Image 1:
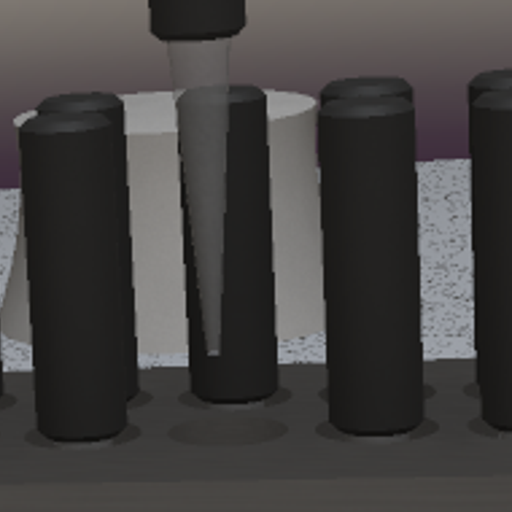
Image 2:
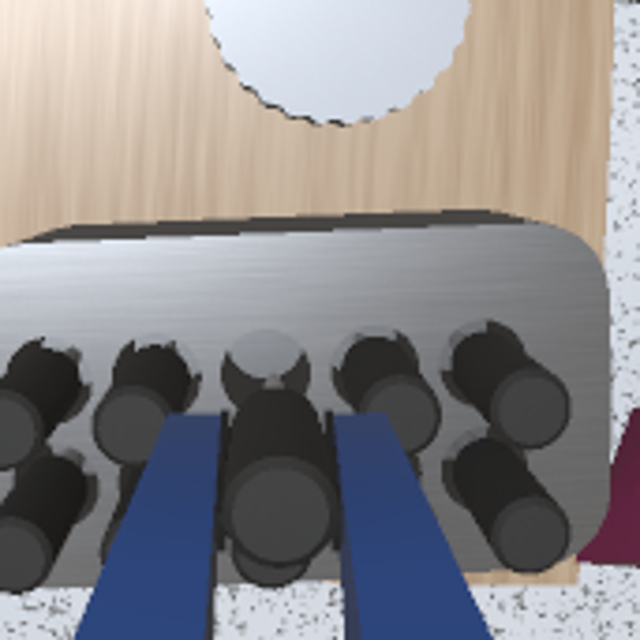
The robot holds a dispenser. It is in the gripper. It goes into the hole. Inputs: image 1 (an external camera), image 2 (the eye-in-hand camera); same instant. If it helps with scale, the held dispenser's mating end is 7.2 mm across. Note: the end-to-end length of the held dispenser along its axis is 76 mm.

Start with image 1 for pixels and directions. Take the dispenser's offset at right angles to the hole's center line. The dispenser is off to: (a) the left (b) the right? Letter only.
a
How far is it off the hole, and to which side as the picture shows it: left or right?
1.2 mm to the left
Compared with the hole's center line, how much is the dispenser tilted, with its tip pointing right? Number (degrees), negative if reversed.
0
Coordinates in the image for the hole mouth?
(227, 431)
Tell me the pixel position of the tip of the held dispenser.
(213, 353)
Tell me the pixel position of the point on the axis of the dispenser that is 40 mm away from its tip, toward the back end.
(197, 16)
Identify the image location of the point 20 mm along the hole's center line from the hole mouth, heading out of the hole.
(219, 267)
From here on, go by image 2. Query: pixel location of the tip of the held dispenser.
(273, 377)
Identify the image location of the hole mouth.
(265, 373)
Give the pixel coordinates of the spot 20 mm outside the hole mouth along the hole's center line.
(266, 397)
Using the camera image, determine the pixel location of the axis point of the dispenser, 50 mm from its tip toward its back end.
(277, 452)
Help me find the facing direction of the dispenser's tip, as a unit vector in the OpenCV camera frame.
[0.00, -0.07, 1.00]
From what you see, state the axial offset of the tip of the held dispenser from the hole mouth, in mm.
9.8 mm
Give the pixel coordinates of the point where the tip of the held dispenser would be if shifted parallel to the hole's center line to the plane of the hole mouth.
(272, 366)
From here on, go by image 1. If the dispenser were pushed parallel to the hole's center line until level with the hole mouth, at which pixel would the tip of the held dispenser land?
(217, 433)
